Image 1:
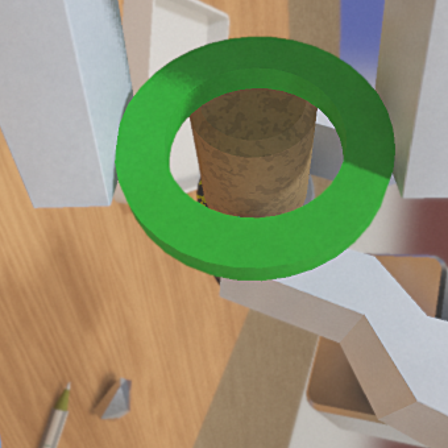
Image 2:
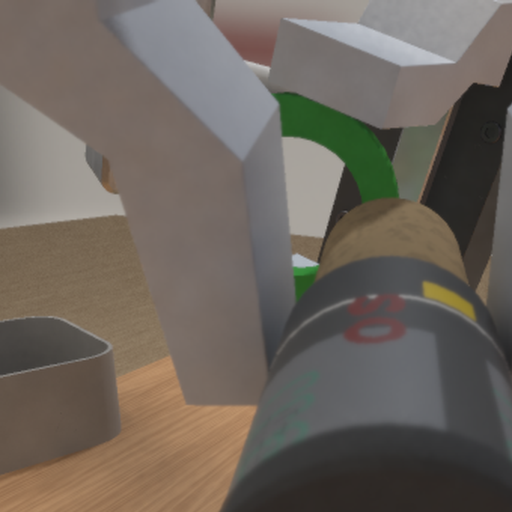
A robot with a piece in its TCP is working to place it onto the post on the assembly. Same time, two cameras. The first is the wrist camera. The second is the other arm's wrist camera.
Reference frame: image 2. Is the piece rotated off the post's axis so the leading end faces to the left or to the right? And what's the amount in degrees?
0°

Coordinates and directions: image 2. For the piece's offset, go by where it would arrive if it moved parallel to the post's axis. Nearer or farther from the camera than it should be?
nearer

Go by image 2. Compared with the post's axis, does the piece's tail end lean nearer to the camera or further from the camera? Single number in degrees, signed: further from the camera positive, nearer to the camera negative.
1

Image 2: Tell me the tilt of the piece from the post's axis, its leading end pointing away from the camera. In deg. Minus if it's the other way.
-1
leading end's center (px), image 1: (256, 154)
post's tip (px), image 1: (252, 95)
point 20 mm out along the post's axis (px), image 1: (249, 3)
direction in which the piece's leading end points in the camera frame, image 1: [0.00, 0.54, 0.84]
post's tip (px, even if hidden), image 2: (391, 262)
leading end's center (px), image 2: (293, 209)
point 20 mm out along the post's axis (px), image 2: (392, 225)
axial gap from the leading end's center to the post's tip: 9 mm
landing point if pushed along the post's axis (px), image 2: (285, 226)
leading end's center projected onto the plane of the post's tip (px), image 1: (257, 187)

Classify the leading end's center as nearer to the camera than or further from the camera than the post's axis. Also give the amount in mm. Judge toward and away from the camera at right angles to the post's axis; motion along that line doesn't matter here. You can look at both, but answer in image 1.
nearer, 18 mm

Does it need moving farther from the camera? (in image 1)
Yes.
